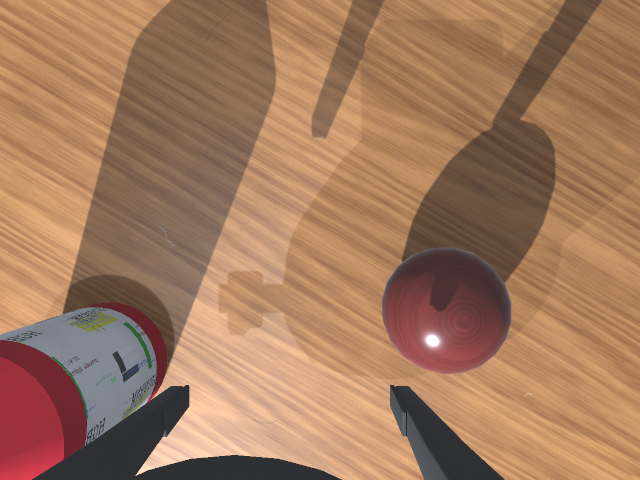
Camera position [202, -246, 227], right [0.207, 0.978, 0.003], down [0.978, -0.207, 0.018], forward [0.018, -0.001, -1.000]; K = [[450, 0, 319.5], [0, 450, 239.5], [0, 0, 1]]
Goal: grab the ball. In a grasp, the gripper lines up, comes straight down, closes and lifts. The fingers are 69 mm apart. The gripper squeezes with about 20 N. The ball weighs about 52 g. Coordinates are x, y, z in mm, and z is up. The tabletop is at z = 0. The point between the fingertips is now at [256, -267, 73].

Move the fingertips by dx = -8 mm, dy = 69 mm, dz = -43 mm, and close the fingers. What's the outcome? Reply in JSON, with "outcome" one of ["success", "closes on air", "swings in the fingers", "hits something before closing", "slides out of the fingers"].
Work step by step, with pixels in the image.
Open fingertips: [368, 309] and [525, 309]
Their height above the table: 29 mm
Way in: clear.
The fingers overlap it by 26 mm from their tips.
Width at the pads: 54 mm
Once gripped, the pads press on it about 10° from head-on.
Weight: about 52 g
Center of mass: [444, 309], 0 mm horizontally from the middle of where it's gripped
The pads can hold that.
Answer: {"outcome": "success"}

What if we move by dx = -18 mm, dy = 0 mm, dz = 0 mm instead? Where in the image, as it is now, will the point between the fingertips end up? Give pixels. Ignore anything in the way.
[279, 345]

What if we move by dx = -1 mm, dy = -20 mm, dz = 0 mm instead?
[233, 404]

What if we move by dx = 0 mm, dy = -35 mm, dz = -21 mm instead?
[206, 394]

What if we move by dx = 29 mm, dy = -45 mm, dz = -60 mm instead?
[219, 428]

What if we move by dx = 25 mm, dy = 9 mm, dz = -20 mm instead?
[330, 435]

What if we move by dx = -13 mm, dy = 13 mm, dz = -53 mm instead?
[318, 320]

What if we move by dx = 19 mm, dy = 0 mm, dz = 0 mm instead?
[301, 449]
